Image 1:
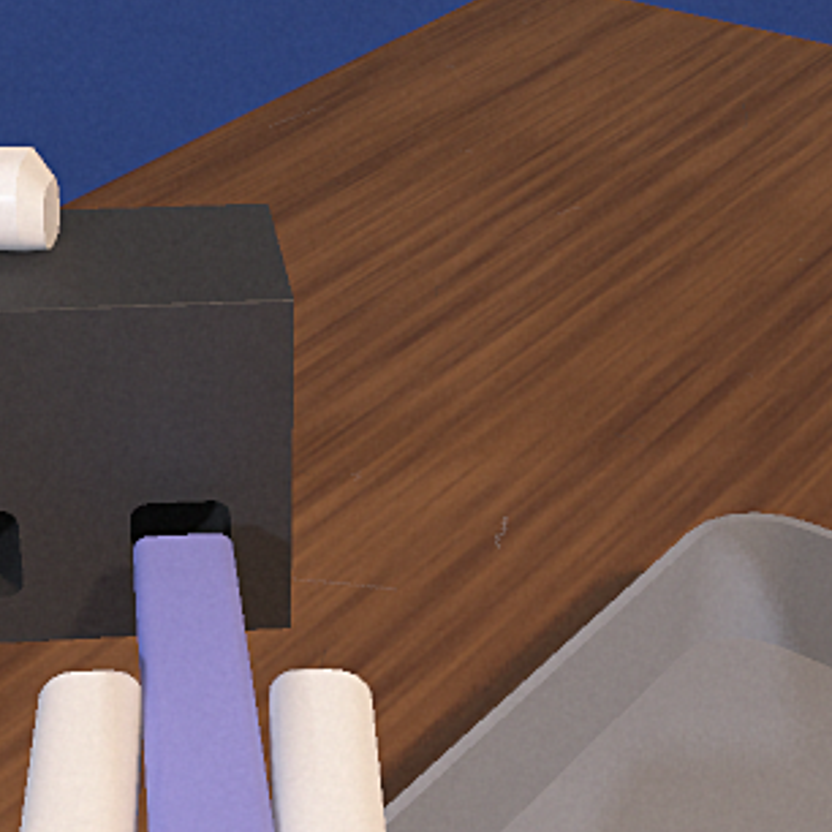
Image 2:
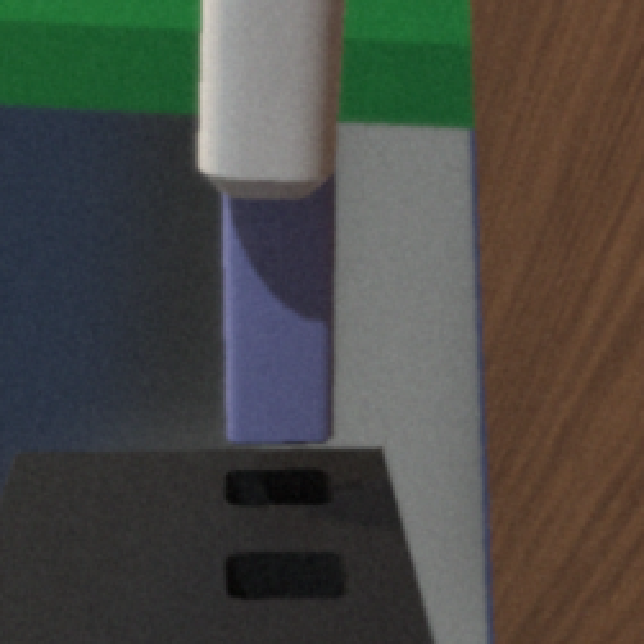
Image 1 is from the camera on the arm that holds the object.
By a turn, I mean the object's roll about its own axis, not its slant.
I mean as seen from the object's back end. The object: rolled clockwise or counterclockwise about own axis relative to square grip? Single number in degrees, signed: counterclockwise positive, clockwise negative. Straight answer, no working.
0

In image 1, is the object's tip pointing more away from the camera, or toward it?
away
